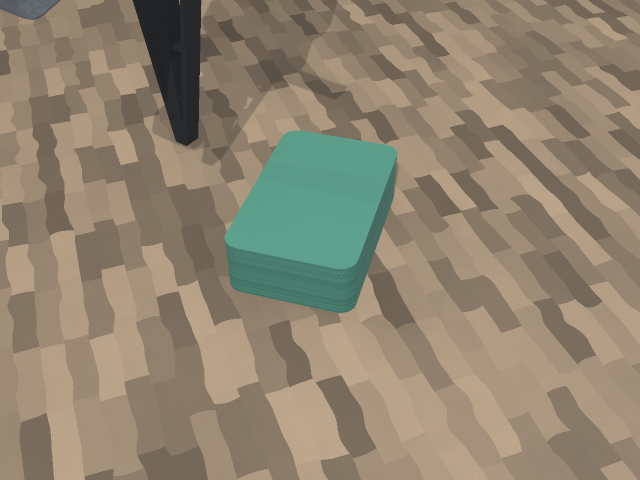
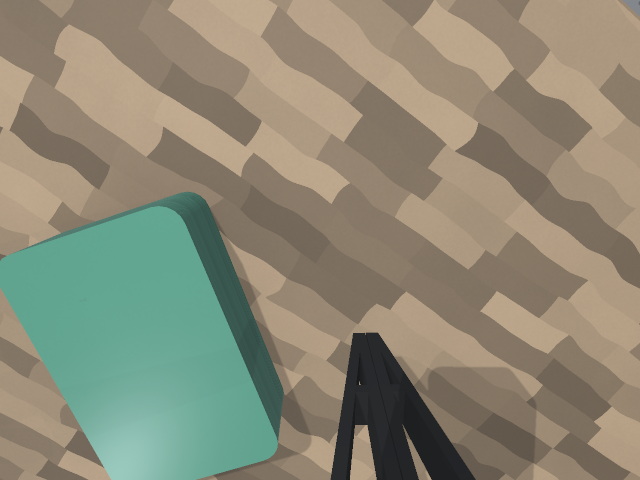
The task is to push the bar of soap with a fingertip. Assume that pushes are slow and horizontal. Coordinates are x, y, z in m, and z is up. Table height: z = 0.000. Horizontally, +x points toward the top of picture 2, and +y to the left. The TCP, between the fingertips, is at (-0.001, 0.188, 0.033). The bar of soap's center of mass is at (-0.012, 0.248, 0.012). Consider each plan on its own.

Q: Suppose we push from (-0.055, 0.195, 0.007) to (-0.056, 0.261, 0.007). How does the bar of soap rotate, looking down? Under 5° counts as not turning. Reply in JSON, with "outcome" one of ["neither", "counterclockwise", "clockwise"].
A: {"outcome": "clockwise"}

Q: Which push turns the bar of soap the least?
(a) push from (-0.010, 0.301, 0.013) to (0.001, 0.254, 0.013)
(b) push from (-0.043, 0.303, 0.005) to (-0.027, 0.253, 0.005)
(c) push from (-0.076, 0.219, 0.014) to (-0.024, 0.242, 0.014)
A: (c)

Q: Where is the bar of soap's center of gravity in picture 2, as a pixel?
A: (161, 344)
